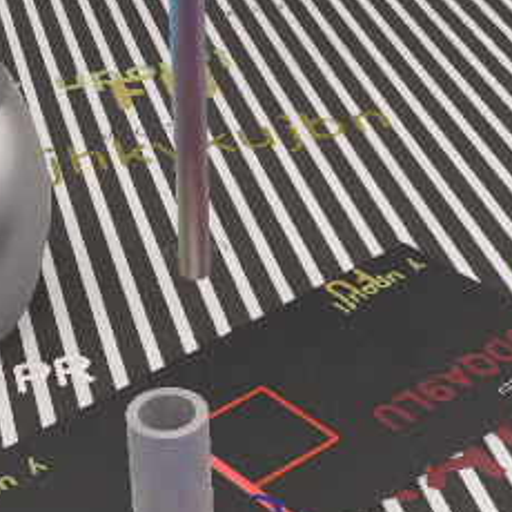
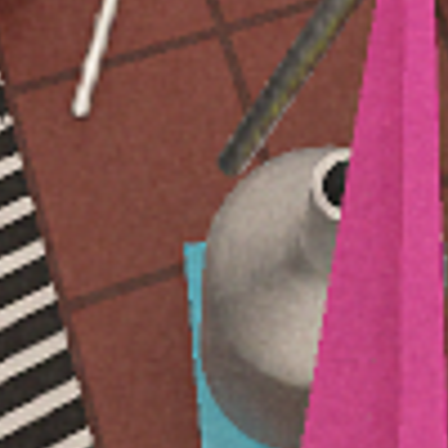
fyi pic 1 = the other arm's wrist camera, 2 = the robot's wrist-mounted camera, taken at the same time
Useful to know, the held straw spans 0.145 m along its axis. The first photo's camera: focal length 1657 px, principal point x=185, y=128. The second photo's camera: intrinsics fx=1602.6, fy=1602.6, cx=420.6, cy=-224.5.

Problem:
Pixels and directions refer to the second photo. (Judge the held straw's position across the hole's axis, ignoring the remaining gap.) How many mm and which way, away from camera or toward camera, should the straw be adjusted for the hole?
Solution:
4 mm away from the camera.

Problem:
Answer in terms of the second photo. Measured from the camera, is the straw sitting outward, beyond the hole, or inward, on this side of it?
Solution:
Inward

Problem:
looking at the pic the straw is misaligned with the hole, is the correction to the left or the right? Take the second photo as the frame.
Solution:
to the right

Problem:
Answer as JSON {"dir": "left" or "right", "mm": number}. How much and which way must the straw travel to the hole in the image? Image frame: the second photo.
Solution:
{"dir": "right", "mm": 20}

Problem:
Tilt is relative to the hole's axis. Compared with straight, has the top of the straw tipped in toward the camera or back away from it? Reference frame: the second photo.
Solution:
It has tipped 7 degrees back away from the camera.

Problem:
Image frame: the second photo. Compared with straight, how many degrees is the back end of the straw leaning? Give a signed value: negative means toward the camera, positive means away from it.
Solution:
+7°

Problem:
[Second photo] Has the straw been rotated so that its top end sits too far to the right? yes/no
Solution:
yes
